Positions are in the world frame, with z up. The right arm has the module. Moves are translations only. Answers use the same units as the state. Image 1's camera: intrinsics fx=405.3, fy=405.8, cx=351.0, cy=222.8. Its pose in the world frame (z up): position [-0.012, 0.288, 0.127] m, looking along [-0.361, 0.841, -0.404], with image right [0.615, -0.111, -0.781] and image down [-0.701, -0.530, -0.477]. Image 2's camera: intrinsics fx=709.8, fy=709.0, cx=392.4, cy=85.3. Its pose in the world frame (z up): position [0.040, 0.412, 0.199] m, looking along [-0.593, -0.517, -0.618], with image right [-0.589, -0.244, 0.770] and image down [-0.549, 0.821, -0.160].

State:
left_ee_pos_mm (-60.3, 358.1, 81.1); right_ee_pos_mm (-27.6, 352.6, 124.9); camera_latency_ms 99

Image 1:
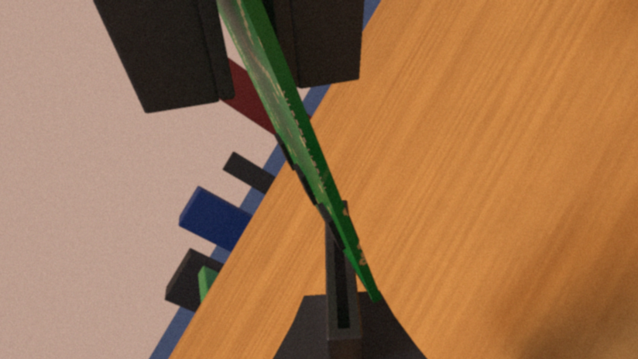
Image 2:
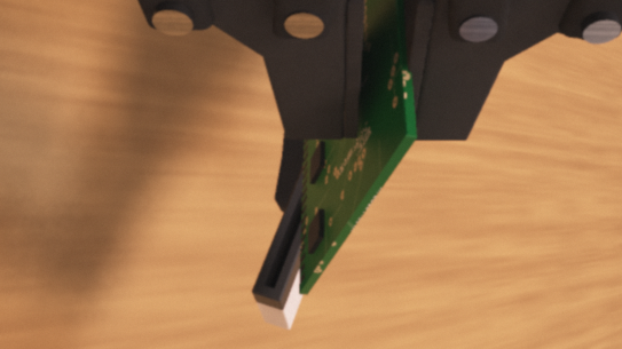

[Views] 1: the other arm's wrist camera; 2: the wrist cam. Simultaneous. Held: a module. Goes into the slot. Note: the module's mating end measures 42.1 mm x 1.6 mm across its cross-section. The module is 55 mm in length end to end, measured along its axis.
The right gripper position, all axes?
(-27.6, 352.6, 124.9)
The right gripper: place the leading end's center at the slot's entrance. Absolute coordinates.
(-30.3, 350.1, 121.9)
